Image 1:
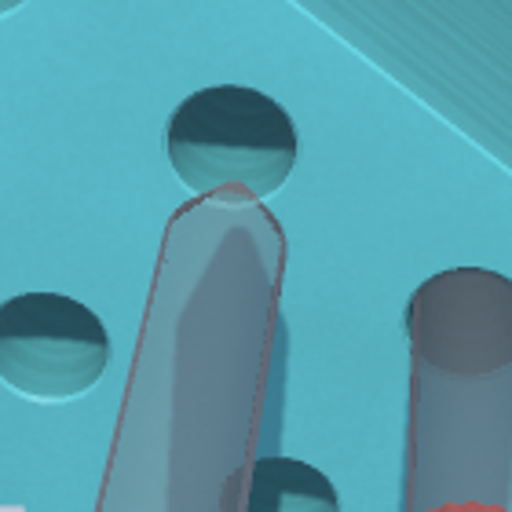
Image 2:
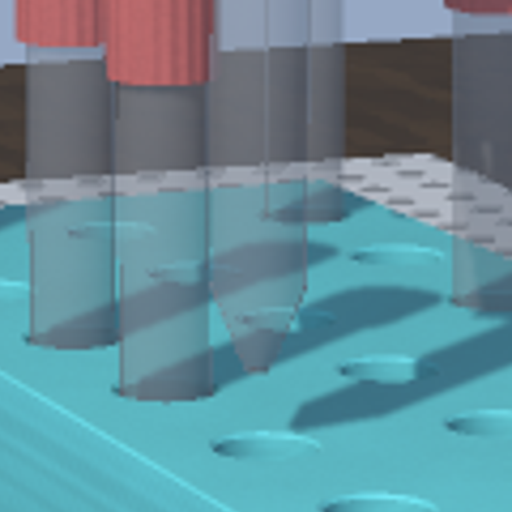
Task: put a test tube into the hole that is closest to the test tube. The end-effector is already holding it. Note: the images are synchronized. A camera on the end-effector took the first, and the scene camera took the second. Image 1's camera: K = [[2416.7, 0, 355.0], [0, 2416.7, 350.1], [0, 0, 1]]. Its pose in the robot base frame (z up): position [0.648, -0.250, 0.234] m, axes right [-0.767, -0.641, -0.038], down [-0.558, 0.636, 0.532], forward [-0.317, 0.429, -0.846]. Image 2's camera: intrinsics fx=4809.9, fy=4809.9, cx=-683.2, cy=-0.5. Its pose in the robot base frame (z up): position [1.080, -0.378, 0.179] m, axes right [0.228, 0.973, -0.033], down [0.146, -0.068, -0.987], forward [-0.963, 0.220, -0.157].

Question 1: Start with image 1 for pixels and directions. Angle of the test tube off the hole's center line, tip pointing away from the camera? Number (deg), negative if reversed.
0
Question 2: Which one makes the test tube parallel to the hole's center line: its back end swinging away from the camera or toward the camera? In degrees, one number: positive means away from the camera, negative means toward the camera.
0
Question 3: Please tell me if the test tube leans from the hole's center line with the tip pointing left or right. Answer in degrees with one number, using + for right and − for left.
+1
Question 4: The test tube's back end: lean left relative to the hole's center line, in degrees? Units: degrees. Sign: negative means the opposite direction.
+1
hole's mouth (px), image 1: (231, 148)
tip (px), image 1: (235, 193)
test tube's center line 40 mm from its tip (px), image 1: (182, 455)
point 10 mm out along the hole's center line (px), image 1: (221, 202)
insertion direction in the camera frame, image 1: [0.04, -0.53, 0.85]
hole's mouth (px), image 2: (265, 445)
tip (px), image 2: (257, 370)
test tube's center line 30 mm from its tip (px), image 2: (260, 104)
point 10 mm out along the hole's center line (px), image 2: (265, 357)
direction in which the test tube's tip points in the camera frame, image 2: [0.02, 0.99, 0.17]
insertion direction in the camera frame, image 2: [0.03, 0.99, 0.16]
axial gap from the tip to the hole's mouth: 8 mm
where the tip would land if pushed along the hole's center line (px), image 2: (257, 444)
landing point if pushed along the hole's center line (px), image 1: (243, 148)
